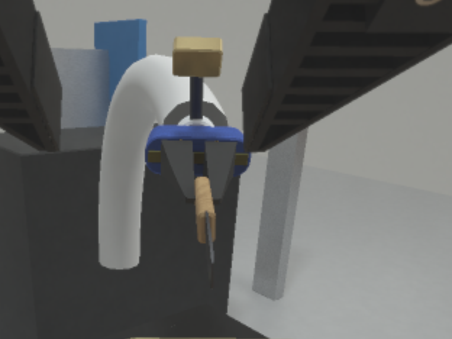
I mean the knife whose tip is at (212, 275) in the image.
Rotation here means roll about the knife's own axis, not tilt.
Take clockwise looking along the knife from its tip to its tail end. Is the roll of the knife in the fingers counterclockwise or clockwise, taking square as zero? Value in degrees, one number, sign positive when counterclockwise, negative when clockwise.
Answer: 4
